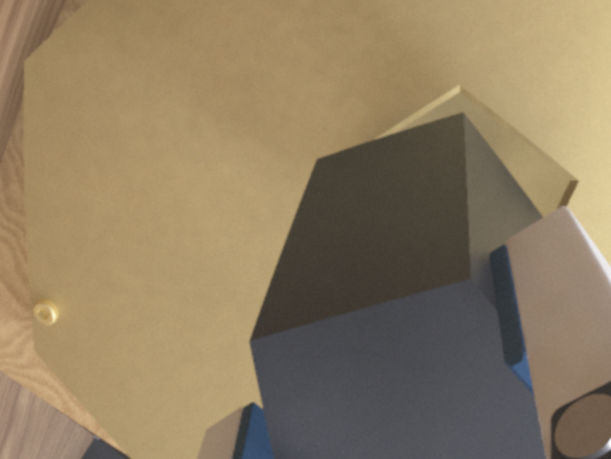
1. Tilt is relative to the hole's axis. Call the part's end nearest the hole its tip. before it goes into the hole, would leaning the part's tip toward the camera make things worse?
yes
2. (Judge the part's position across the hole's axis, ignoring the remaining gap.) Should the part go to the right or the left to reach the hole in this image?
The right
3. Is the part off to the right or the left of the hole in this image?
The left
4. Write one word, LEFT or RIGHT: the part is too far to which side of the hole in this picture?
LEFT
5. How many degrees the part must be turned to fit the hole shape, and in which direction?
16.4° counterclockwise
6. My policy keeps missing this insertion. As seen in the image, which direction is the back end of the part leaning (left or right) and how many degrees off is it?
Right, 6.7 degrees
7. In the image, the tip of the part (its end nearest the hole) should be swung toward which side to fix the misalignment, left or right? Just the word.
right
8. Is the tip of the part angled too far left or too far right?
Too far left
